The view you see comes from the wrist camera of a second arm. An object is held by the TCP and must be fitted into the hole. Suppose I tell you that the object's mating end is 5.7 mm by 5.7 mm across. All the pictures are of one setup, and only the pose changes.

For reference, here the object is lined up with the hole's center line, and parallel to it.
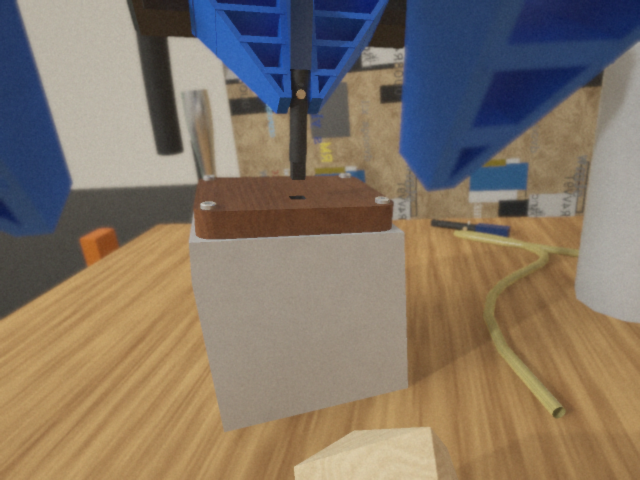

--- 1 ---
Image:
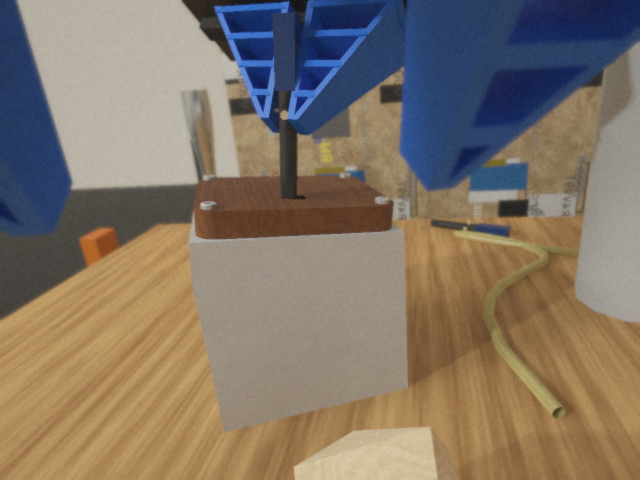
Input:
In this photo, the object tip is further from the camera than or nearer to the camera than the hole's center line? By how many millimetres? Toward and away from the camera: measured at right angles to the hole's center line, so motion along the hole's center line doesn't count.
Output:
0.5 mm nearer
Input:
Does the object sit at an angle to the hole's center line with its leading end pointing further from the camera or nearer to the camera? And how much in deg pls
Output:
0°
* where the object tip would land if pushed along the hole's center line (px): x=289, y=197
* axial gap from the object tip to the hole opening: 0.2 mm

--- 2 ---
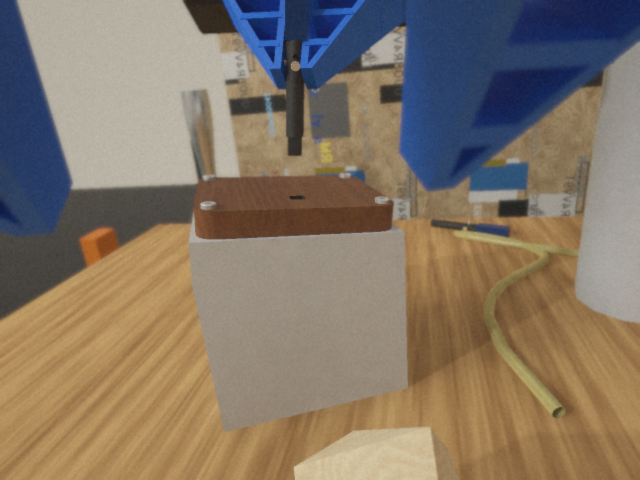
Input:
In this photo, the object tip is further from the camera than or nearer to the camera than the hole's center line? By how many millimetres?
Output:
0.6 mm nearer
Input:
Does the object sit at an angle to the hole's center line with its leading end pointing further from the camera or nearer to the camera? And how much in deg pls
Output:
0°
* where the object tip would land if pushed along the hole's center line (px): x=294, y=197
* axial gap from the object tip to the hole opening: 17.4 mm

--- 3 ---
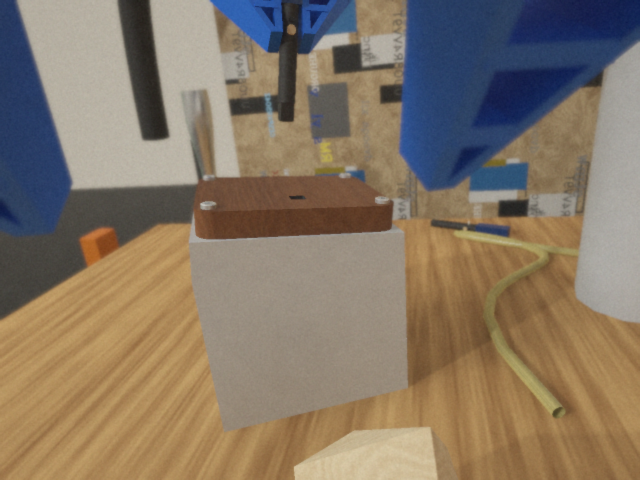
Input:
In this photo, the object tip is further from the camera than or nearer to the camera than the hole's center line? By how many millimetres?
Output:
3.8 mm further
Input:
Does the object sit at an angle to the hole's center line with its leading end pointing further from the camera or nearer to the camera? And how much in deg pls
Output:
1° nearer
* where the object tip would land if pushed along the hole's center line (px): x=285, y=195
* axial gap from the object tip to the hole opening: 29.9 mm

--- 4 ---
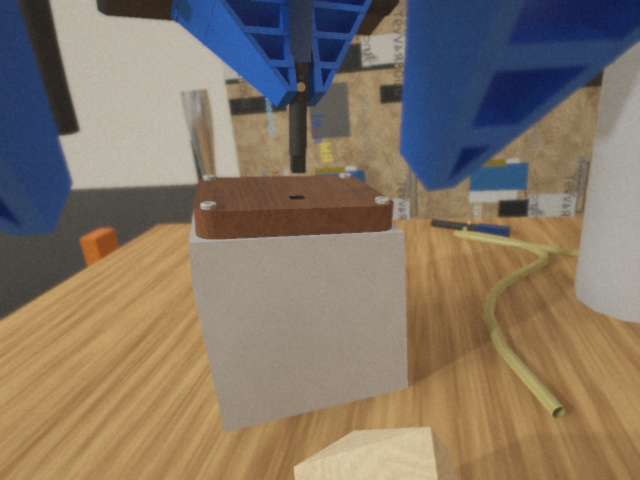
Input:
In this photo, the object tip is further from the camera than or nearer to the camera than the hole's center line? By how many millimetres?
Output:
0.1 mm further
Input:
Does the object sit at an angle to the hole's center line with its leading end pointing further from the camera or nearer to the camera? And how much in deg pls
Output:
0°
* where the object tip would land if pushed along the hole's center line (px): x=297, y=197
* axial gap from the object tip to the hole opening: 10.3 mm

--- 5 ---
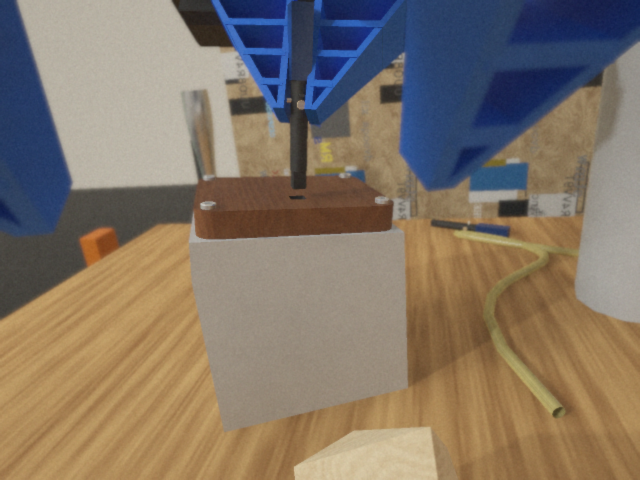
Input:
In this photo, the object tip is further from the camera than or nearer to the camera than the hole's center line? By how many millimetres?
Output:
0.1 mm further
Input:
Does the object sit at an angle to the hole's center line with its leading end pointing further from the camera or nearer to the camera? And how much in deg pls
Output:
0°
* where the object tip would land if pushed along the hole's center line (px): x=298, y=197
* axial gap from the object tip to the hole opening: 4.0 mm
